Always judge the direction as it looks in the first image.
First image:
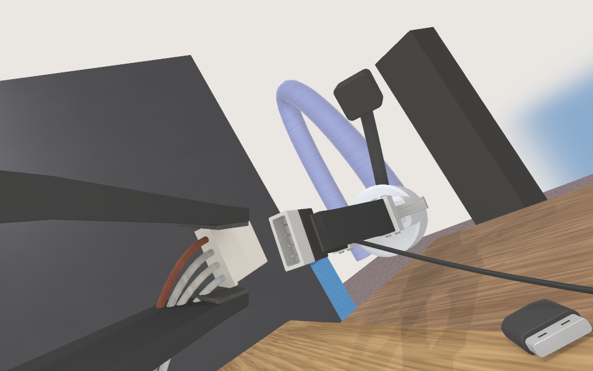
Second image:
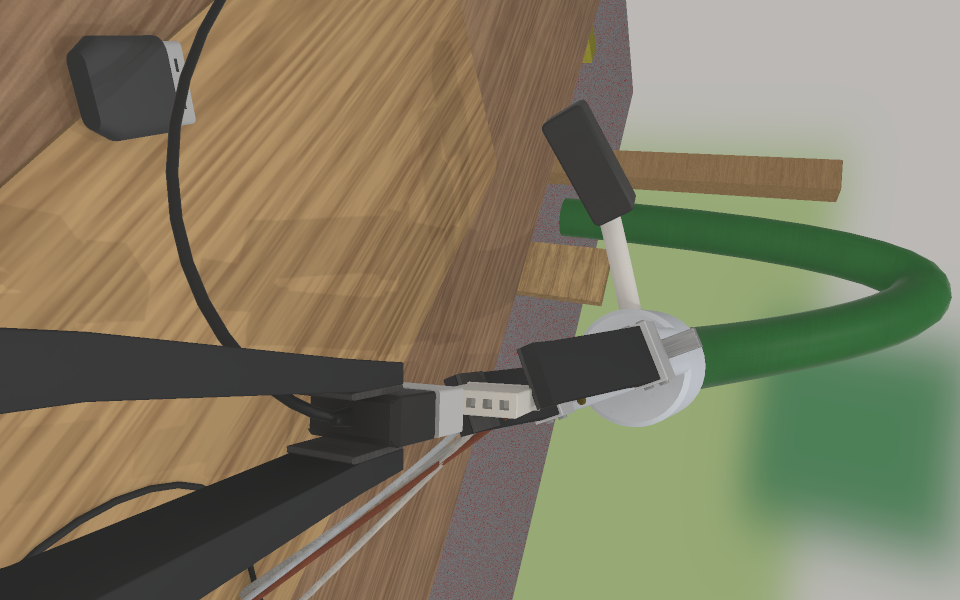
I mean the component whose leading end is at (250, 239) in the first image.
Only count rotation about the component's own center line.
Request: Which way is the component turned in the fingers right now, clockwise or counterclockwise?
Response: Counterclockwise

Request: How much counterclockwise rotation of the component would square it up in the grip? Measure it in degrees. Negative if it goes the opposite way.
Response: -23
